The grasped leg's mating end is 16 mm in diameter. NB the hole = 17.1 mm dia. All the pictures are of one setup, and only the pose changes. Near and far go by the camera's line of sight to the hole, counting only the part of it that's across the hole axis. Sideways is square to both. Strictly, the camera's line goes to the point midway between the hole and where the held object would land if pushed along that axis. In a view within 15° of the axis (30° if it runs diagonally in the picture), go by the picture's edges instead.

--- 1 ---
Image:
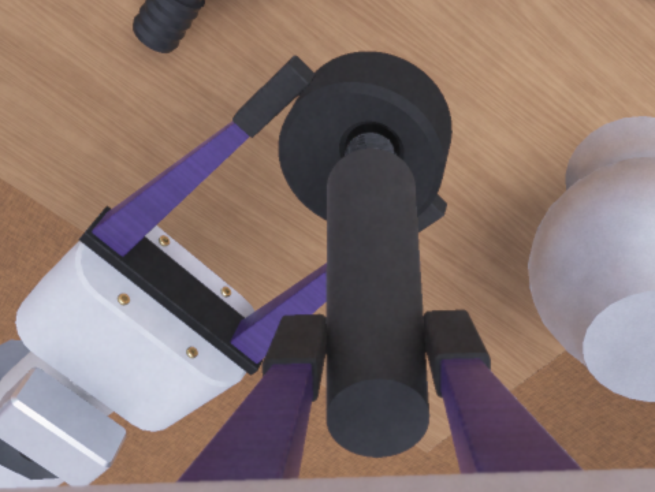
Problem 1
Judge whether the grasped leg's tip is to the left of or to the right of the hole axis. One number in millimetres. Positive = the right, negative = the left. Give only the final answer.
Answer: 0.1
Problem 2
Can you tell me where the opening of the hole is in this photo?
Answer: (371, 151)
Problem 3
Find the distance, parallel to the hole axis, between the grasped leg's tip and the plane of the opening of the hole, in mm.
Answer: 3.1 mm

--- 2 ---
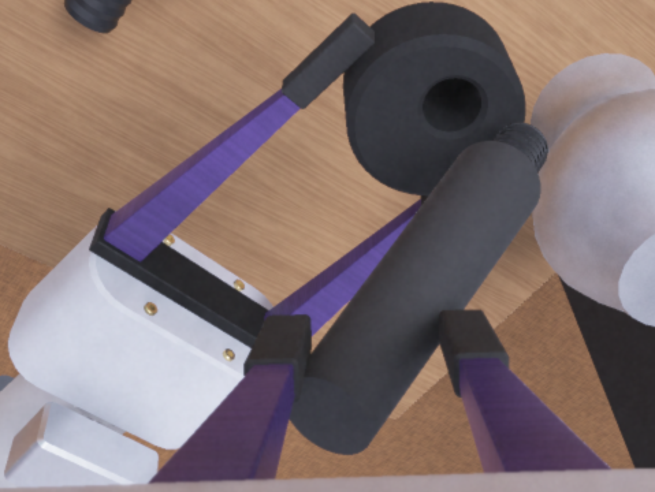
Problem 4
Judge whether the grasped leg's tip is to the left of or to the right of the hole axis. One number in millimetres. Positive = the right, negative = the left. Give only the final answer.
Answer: 14.8
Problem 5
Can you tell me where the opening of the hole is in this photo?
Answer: (452, 108)
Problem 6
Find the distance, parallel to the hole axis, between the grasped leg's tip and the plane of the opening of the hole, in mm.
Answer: 7.5 mm

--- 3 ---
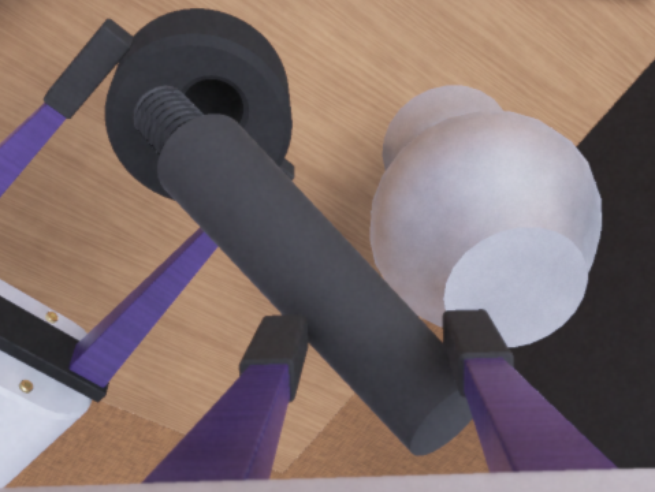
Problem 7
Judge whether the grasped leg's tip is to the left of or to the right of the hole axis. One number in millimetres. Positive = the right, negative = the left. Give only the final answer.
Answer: -13.9
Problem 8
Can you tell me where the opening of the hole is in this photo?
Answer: (212, 110)
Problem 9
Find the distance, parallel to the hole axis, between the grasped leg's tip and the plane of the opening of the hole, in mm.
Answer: 11.6 mm

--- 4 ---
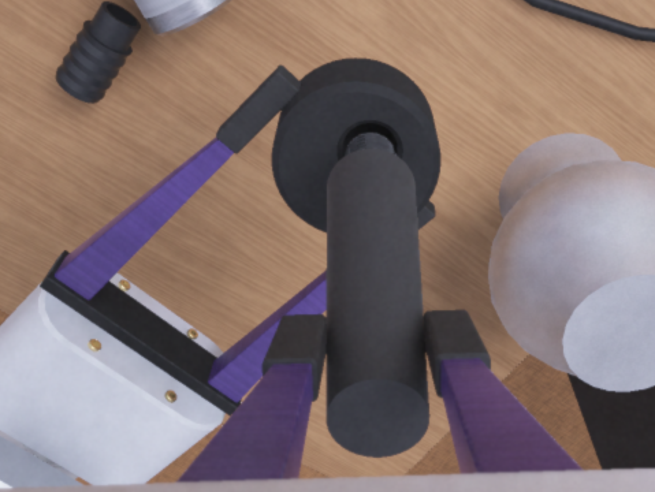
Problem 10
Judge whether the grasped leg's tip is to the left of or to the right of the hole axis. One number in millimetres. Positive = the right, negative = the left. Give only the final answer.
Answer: 0.0
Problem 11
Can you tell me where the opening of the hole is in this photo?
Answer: (369, 151)
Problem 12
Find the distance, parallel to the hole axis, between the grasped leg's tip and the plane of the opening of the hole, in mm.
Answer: 3.5 mm

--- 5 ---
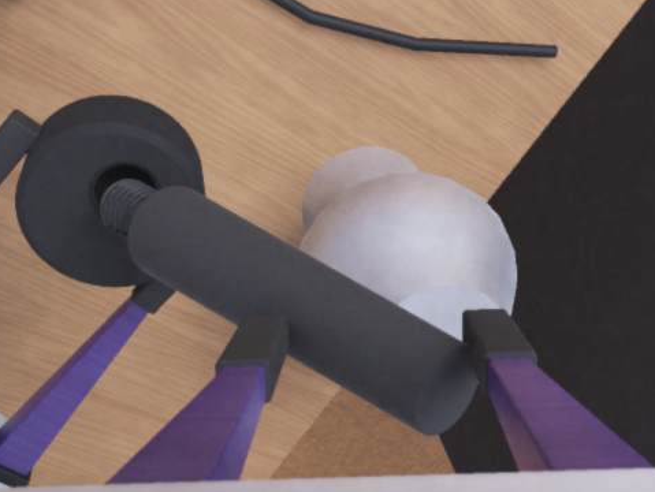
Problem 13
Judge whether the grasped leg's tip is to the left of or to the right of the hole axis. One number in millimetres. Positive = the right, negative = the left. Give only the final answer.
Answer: -0.1
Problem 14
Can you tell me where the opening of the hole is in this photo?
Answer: (125, 195)
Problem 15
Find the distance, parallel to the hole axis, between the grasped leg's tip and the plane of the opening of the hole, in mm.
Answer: 7.8 mm

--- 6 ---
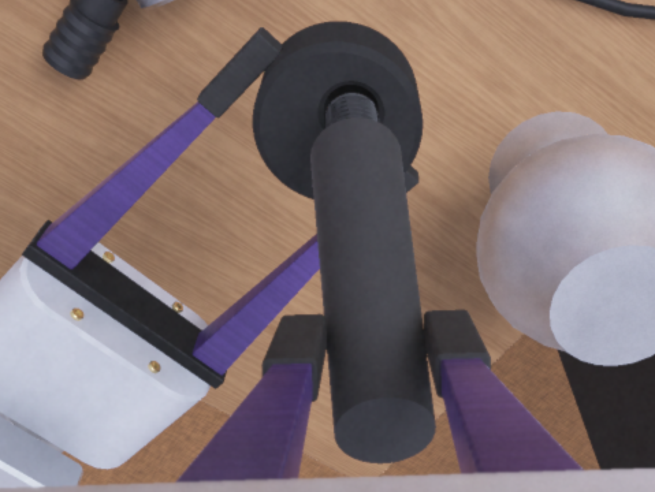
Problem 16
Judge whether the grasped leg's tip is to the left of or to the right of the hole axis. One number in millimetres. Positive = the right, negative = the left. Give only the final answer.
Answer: 0.1
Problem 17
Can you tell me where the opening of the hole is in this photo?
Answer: (351, 113)
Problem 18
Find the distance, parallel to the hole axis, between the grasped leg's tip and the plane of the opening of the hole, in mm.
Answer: 9.0 mm

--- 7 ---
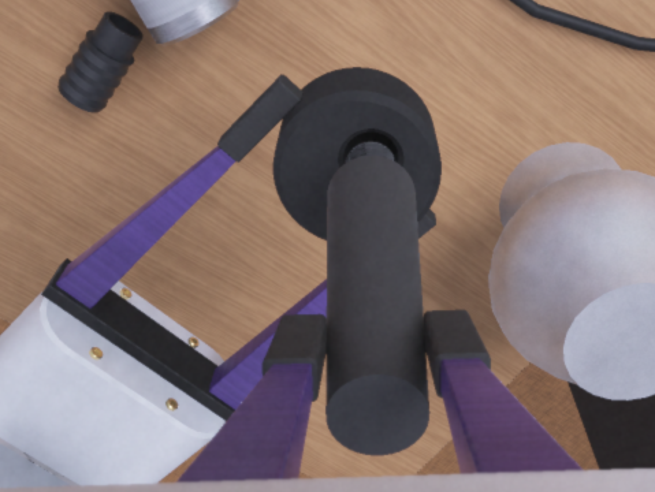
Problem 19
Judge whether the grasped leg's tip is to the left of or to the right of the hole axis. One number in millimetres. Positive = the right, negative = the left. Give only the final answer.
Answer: -0.2
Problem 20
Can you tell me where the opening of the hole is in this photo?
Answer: (370, 160)
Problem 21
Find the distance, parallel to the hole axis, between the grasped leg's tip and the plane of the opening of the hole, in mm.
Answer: 3.3 mm

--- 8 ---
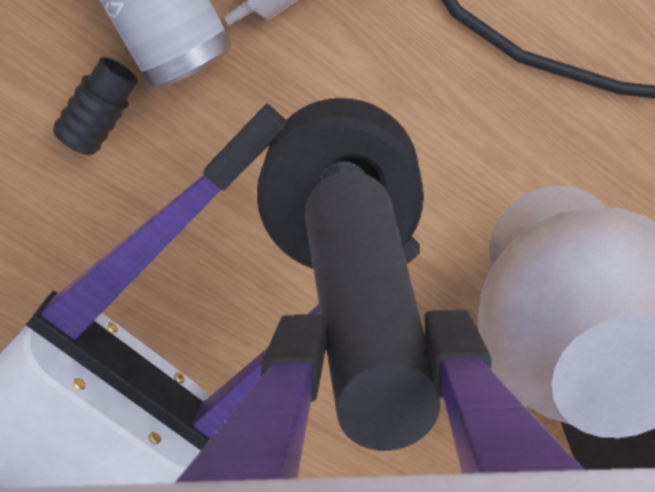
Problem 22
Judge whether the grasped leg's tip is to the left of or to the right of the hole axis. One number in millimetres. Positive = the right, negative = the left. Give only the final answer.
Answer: -3.2
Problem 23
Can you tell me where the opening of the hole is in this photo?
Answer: (353, 185)
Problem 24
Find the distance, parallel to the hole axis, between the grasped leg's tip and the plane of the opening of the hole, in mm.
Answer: 2.9 mm
